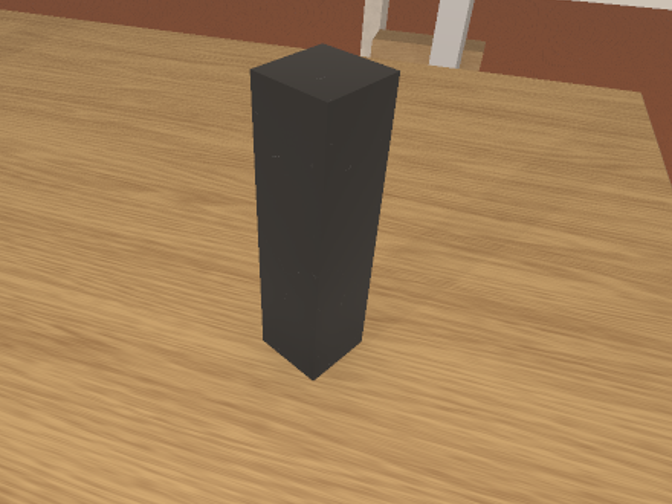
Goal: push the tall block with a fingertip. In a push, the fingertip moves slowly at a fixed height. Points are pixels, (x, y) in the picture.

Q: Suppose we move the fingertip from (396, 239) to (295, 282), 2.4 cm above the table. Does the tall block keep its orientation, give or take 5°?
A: No
